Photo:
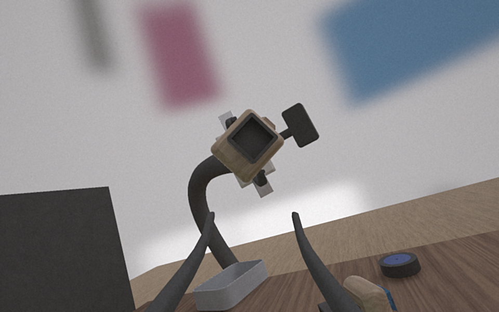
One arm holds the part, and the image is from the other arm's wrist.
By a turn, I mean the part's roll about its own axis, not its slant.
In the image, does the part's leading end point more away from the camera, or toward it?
toward
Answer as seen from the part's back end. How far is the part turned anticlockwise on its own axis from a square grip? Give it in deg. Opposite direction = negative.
-19.5
